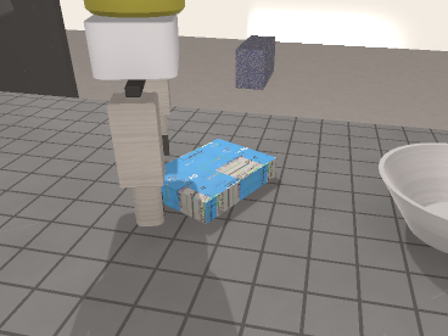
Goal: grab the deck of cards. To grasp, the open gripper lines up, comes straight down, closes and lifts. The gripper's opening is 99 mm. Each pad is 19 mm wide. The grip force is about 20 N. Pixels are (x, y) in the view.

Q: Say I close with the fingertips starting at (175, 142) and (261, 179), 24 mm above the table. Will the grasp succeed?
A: No
